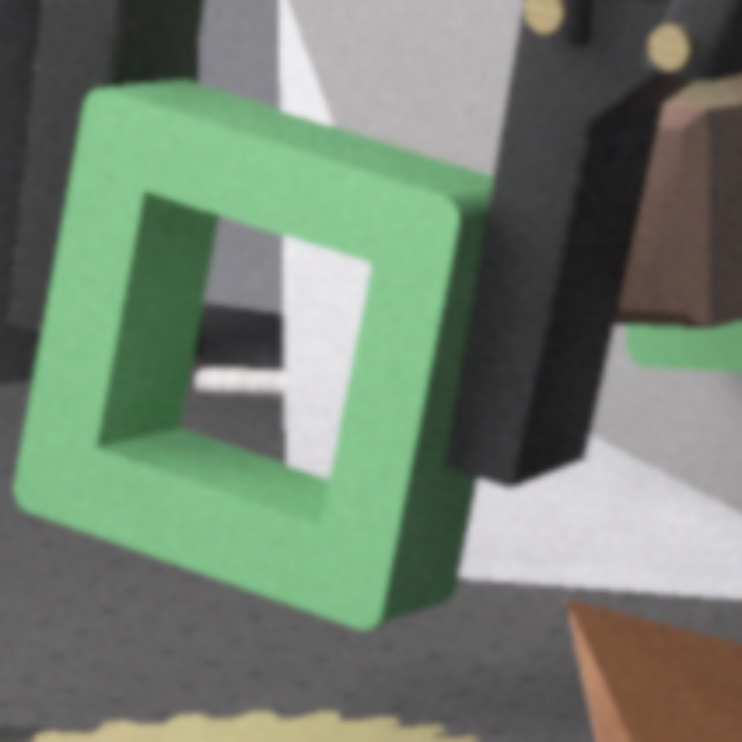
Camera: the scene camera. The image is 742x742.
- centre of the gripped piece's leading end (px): (312,339)
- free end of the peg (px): (601,216)
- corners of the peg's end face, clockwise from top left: (519,122), (682,127), (683,312), (522,304)
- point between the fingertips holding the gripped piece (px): (295,390)
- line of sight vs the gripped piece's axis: 37 deg
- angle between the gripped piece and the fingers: 87 deg
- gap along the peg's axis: 9 mm
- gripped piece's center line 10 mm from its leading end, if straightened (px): (255,351)
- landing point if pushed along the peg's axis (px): (362,328)

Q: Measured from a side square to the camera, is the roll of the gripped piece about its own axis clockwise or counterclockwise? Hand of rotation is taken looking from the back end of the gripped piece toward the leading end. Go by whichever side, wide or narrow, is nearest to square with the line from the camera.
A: clockwise

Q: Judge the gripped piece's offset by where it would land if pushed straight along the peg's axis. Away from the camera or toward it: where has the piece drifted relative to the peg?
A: Away from it

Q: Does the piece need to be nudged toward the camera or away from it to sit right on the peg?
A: Toward it

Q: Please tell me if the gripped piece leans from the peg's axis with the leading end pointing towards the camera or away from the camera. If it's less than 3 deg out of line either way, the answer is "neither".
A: neither

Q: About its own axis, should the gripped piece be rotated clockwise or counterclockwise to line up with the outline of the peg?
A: counterclockwise

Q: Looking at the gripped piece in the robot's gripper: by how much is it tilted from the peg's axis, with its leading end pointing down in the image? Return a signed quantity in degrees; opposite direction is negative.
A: 0
